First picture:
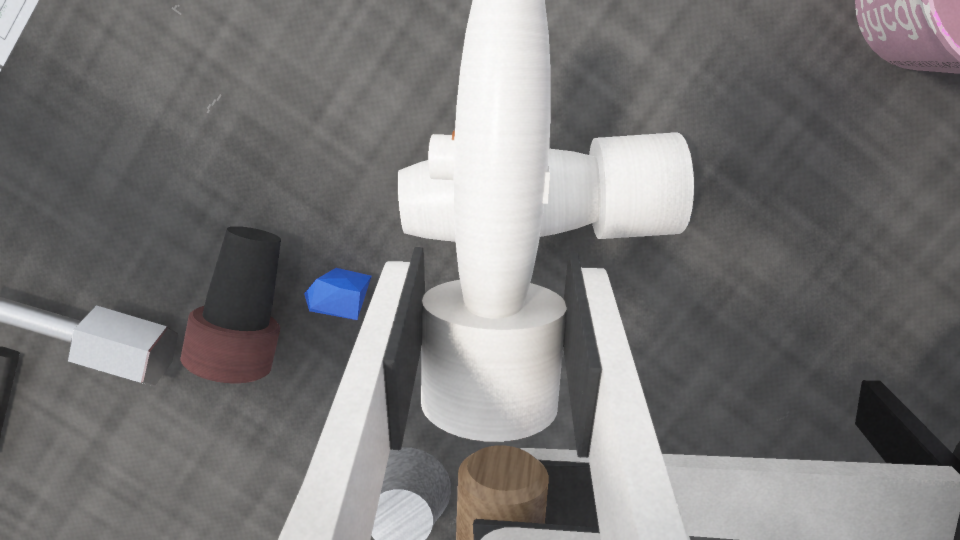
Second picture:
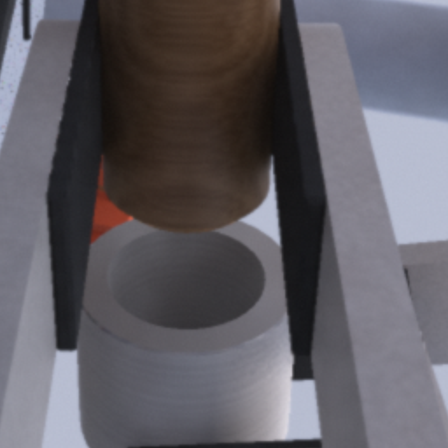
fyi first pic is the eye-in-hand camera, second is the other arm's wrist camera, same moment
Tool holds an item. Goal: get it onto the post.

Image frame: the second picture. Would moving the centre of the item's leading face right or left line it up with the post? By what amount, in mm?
left, 0.2 mm
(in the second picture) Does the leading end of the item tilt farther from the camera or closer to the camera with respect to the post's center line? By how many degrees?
0°
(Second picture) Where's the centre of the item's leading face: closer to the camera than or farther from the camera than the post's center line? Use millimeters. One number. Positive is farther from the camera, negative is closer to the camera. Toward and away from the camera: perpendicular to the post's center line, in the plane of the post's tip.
4.0
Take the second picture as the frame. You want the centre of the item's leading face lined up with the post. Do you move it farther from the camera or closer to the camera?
closer
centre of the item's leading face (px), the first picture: (489, 403)
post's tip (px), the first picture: (503, 466)
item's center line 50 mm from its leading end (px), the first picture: (500, 180)
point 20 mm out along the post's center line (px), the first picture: (508, 389)
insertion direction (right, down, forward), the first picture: [-0.04, 0.95, 0.31]
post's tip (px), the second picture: (186, 192)
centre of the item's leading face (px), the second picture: (186, 275)
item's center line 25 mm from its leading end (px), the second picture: (184, 412)
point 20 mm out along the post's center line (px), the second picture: (184, 317)
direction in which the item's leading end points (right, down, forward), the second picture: [0.01, -0.91, -0.41]
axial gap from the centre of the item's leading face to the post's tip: 16.2 mm
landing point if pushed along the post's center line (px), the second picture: (188, 174)
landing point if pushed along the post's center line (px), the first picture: (486, 465)
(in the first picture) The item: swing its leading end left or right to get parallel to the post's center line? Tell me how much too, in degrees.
0°
